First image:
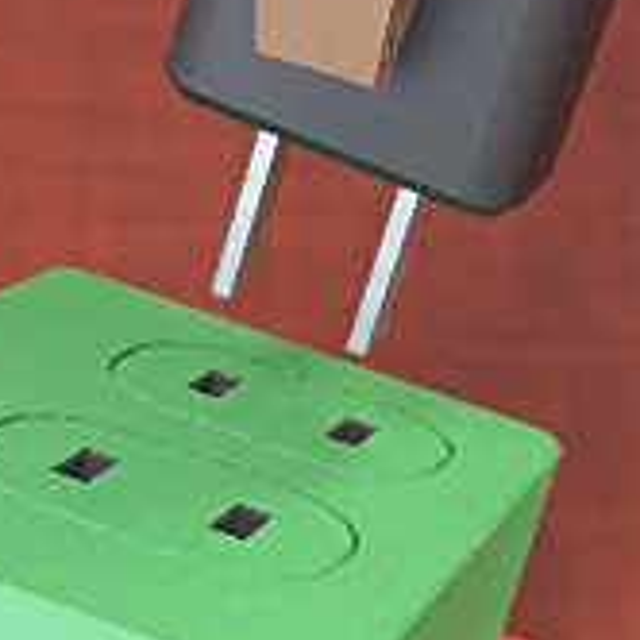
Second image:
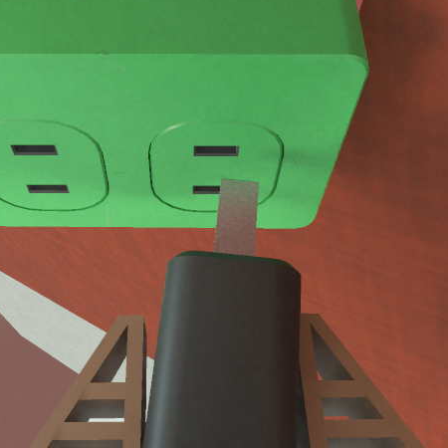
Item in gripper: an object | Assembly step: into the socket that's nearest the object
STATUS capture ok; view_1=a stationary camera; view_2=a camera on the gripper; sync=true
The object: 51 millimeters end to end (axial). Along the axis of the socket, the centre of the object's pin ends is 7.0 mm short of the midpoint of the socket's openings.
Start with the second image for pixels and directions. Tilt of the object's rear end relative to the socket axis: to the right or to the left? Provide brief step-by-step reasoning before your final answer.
Tip at x=236, y=198
30 mm back along its center line: x=222, y=370
If it were straight, that would be at x=244, y=368
The difference has a component of 21.4 px to the left
At about 6.58 px/mm, that's 21.4 / 6.58 = 3.3 mm
Its rear end leans asin(3.3 / 30) = 6° that way, so its tip points to the right
Answer: Left
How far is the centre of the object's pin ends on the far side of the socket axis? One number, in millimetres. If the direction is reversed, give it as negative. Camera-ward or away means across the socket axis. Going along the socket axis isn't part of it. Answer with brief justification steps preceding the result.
The second image: tip at x=236, y=198, socket at x=214, y=171
The first image: tip at x=297, y=317, socket at x=283, y=407
Let g be the gap along the axis, d the offset away from the second image's camera, and s the offset to the right in the second image
s ≈ 3.8 mm
In the second image it looks 4.9 mm out along the axis: 0.83 g + 0.56 d - 0.01 s = 4.9
In the first image it looks -0.9 mm across the axis (right is positive): 0.99 d + 0.14 s = -0.9
Solving: g = 6.9 mm, d = -1.4 mm
Answer: -1.4
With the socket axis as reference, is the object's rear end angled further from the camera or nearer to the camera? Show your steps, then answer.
If it were straight, the object would be seen about 59° from end-on
It's seen about 62° from end-on
Its rear end leans 62 - 59 = 3° further from the camera, so its tip points nearer to the camera
Answer: Further
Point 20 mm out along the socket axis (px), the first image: x=346, y=183
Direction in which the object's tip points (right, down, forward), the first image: [-0.29, 0.83, 0.48]
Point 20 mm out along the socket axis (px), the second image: x=216, y=270
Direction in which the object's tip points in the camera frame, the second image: [0.12, -0.89, 0.45]
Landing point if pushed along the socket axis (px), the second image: x=235, y=166
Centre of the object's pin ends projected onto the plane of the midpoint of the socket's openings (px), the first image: x=276, y=392
